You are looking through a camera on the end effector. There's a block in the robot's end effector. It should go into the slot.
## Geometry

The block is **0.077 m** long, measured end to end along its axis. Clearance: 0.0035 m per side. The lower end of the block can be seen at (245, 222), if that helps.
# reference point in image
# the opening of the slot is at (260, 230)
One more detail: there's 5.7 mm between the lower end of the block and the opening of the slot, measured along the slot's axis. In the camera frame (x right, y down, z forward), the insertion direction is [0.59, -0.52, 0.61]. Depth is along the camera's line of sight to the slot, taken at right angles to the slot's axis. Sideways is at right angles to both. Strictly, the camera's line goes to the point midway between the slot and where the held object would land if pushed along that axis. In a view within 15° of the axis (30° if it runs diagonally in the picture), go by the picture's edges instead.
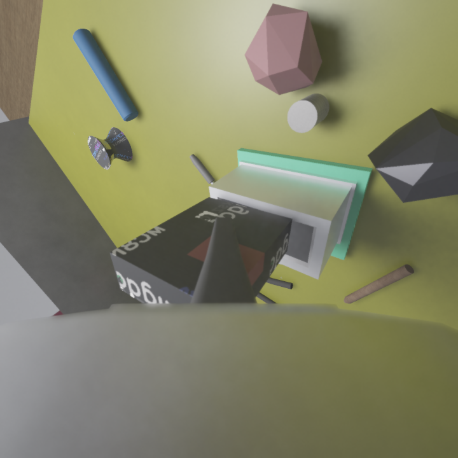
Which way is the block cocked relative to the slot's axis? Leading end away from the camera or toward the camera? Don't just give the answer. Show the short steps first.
If it were straight, the block would be seen about 48° from end-on
It's seen about 38° from end-on
Its back end leans 48 - 38 = 10° toward the camera, so its leading end points away from the camera
So: away
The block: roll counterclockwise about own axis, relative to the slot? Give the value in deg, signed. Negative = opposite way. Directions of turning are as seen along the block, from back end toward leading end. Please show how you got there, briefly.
Across its leading end, its midline runs from (209, 211) to (289, 235)
Matched to the slot, that would run from (209, 211) to (289, 235)
So it's rolled about 0°
So: 0
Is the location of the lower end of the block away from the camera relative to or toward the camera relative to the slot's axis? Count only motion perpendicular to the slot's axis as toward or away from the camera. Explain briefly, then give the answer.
Leading end at (245, 222), slot at (260, 230)
Gap along the axis ≈ 5.7 mm
Pushed straight in, it lands at (250, 217)
Its miss has a component of 2.2 px toward the camera
Scale that way ≈ 1.0 px/mm
Offset = 2.2 / 1.0 = 2.2 mm
So: toward
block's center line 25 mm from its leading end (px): (225, 239)
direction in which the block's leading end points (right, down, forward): [0.54, -0.40, 0.74]
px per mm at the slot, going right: 1.5
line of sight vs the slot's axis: 47°
